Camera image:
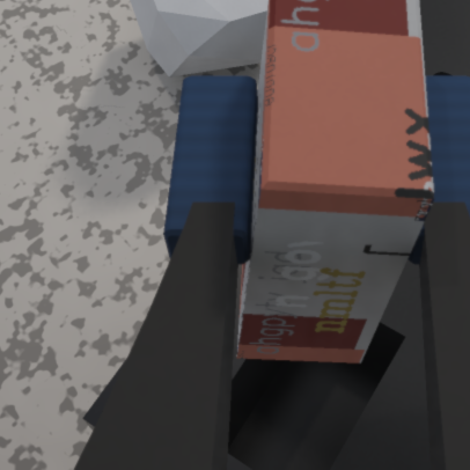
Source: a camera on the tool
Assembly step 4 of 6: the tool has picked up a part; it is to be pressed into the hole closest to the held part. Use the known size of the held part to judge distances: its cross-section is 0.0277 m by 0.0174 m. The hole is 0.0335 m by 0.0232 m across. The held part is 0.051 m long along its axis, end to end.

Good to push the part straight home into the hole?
No. Swing the part's rear end 10 degrees to the left and 3 degrees away from the viewer, pivoting on its tip. Turn it 32 degrees clockwise, as seen from its rear end. Shift the part 3 mm to the left and 3 mm toward the viewer. Then push it straight in.
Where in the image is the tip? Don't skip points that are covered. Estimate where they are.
[300, 268]
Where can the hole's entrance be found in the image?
[304, 383]
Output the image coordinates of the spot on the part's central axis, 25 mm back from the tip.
[319, 189]
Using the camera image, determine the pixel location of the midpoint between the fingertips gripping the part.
[328, 92]
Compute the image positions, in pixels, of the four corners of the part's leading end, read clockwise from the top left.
[250, 186], [352, 192], [355, 360], [241, 355]
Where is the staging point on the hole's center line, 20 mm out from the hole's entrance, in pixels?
[294, 343]
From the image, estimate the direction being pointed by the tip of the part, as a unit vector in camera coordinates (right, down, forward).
[-0.12, 0.61, 0.78]
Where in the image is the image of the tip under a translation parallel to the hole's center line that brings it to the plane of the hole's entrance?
[317, 362]
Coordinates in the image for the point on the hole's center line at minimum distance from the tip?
[283, 293]
